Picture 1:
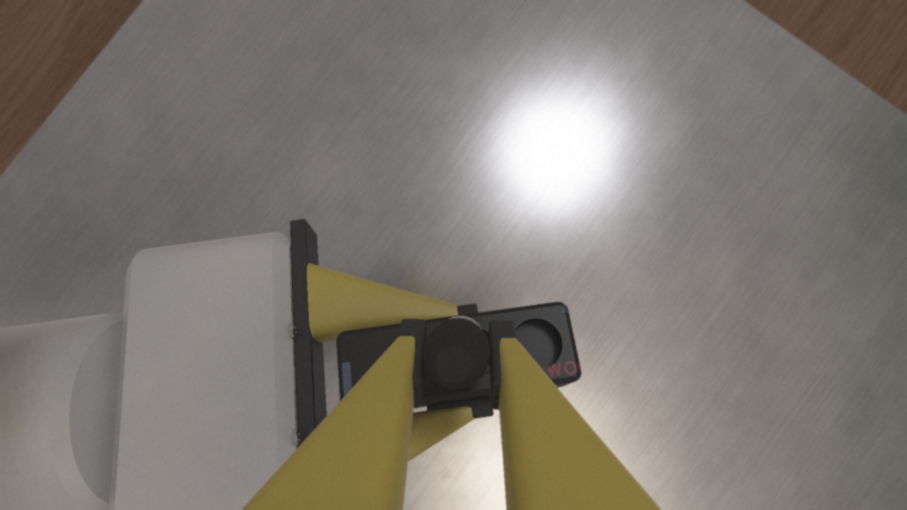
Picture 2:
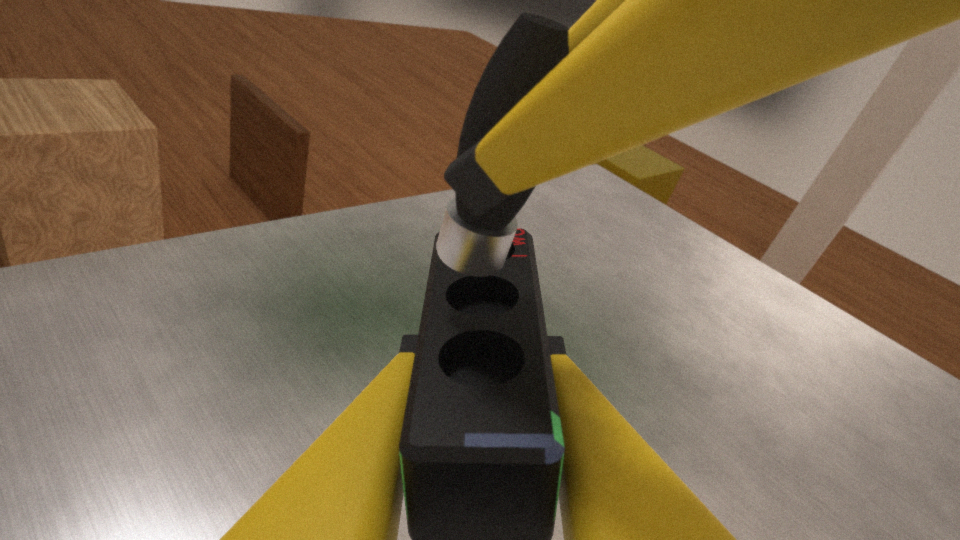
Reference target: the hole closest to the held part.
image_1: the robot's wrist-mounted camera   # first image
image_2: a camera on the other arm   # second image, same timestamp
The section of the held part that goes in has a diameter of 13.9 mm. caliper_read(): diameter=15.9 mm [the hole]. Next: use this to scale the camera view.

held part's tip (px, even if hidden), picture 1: [460, 339]
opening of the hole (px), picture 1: [472, 352]
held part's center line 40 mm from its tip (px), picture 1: [454, 361]
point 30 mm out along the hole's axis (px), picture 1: [475, 336]
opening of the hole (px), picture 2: [482, 294]
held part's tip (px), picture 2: [469, 255]
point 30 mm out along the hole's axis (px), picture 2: [483, 160]
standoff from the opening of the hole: 11.5 mm
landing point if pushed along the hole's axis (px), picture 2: [469, 303]
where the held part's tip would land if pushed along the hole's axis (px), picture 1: [461, 345]
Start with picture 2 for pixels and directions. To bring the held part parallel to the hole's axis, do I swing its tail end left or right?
left
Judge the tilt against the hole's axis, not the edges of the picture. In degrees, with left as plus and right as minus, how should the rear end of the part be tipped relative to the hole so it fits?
+15°
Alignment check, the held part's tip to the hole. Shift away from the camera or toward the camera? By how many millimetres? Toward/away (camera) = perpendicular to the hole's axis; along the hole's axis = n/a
away, 3.3 mm
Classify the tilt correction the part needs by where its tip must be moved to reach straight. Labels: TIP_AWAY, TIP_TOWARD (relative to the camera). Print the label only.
TIP_TOWARD
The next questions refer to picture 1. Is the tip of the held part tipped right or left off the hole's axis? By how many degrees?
right, 2°
